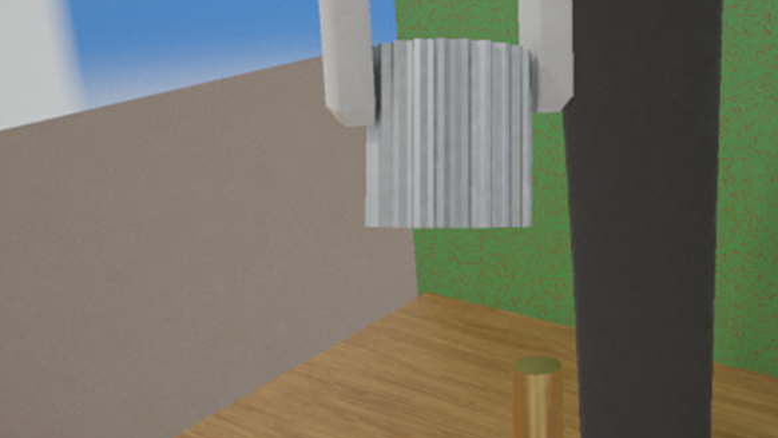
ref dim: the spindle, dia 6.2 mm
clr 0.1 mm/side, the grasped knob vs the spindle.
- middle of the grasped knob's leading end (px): [449, 226]
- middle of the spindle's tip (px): [536, 365]
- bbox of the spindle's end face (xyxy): [511, 355, 561, 374]
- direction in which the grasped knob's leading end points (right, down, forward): [0.00, 1.00, -0.01]
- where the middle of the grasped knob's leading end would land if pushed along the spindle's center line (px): [454, 354]
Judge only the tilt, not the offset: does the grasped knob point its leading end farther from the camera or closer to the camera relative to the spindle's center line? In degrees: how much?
closer, 13.2°
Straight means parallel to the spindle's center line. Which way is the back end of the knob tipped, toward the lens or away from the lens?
Away from the lens
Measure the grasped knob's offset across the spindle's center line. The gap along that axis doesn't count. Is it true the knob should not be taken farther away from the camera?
Yes
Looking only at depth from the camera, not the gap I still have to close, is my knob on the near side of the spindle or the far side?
It's on the far side.
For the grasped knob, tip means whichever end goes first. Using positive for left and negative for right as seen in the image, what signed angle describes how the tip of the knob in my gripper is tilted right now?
1.9°
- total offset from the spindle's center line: 11 mm
